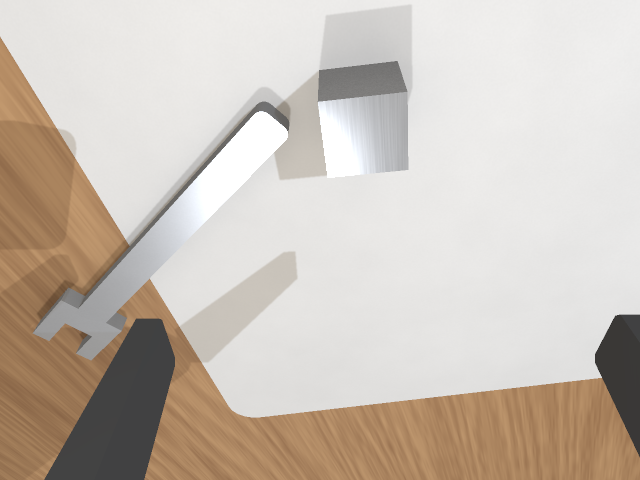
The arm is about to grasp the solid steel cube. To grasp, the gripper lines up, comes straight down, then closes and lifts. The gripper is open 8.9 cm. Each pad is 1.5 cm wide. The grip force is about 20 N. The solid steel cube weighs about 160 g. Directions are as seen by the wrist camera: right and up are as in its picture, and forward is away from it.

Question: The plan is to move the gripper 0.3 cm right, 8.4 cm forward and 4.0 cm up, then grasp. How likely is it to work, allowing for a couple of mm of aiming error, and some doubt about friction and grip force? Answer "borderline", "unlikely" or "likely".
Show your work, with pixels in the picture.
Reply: Open fingertips: (245, 188) and (481, 184)
Their height above the table: 1.4 cm
Way in: clear.
Between the pads: nothing. They close 0.5 cm to the side of it.
Answer: unlikely

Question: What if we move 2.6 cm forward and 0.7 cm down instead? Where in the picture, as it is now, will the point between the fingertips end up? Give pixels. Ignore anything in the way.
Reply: (370, 343)

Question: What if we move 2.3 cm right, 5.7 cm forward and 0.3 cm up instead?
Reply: (430, 293)

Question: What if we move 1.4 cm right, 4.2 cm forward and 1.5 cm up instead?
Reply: (412, 257)

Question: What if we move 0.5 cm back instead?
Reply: (386, 341)

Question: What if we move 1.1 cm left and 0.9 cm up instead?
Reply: (331, 293)

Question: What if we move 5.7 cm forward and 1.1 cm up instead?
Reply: (360, 266)

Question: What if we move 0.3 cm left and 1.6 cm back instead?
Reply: (381, 355)

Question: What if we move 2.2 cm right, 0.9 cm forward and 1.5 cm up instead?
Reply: (477, 263)
